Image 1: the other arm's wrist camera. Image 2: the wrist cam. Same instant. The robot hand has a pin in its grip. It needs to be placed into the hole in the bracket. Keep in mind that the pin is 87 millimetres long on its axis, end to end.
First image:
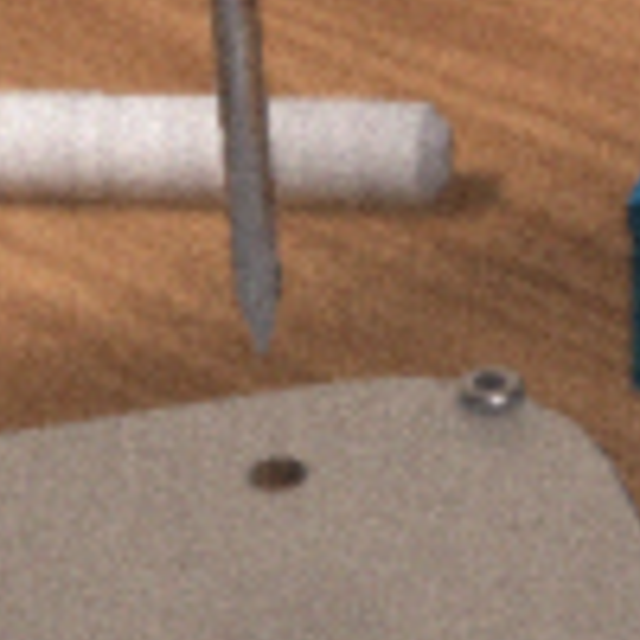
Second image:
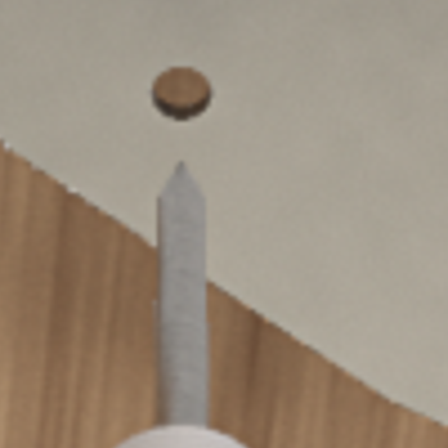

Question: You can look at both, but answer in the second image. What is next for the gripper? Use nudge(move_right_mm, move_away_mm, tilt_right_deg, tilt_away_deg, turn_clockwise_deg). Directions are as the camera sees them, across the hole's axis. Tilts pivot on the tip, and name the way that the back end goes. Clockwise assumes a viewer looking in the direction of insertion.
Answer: nudge(0.0, -0.3, 0, 0, 0)
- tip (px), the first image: [263, 354]
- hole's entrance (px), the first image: [277, 474]
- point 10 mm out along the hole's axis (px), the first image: [265, 333]
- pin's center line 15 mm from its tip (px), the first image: [244, 129]
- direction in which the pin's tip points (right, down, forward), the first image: [0.02, 0.86, 0.51]
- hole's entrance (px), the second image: [181, 93]
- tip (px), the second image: [181, 164]
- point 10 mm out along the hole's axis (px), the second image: [181, 173]
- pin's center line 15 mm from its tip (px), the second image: [181, 301]
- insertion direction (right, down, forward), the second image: [0.00, -0.38, 0.93]
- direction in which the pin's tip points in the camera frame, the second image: [0.00, -0.38, 0.93]
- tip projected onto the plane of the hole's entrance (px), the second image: [181, 97]
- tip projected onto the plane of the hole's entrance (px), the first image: [273, 473]
